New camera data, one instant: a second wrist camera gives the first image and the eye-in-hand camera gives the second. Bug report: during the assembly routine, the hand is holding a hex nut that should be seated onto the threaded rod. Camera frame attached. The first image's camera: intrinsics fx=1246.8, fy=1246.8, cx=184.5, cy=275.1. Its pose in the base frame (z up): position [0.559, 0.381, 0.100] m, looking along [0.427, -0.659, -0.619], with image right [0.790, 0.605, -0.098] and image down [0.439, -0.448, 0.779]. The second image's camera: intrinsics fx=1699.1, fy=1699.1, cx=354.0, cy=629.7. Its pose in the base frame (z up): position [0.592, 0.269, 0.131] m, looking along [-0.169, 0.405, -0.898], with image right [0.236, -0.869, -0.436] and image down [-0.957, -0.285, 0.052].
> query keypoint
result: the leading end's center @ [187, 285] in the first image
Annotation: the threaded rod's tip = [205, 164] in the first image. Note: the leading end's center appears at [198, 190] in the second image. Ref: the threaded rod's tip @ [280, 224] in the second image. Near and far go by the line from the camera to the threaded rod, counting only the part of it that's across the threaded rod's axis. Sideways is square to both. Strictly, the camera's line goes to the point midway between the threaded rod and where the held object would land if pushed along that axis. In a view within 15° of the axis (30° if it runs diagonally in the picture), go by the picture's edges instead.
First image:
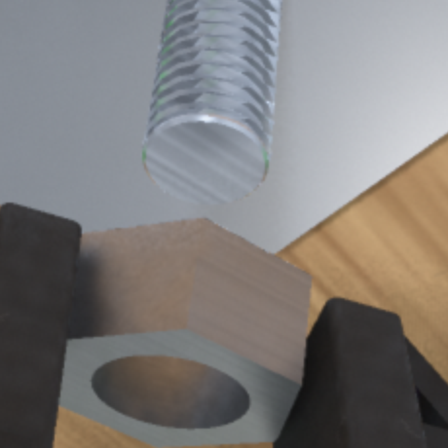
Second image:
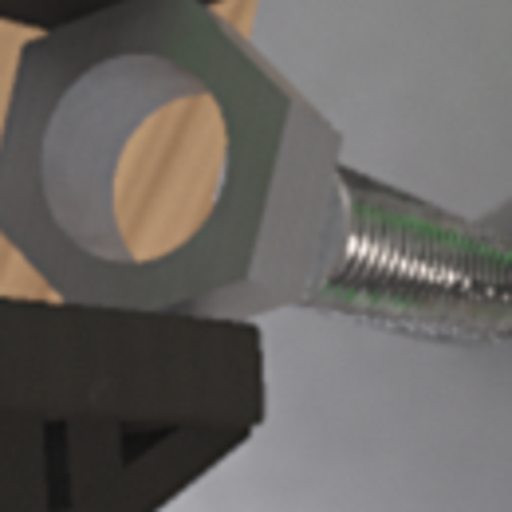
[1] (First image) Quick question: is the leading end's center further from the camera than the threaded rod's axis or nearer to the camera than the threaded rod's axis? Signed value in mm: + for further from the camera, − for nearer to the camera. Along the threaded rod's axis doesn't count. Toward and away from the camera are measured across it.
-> +0.7
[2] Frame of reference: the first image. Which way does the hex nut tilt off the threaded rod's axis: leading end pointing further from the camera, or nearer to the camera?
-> Nearer
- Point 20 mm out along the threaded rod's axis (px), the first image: [178, 385]
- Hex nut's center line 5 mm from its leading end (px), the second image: [160, 172]
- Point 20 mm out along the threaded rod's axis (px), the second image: [100, 162]
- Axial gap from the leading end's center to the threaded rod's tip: 11.2 mm
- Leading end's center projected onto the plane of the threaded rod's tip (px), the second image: [290, 222]
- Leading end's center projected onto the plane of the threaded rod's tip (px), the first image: [201, 170]
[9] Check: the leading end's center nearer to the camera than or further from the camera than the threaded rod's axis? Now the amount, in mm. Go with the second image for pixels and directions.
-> Nearer, 0.6 mm
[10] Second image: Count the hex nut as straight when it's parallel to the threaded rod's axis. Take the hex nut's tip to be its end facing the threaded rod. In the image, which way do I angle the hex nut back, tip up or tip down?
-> Tip up
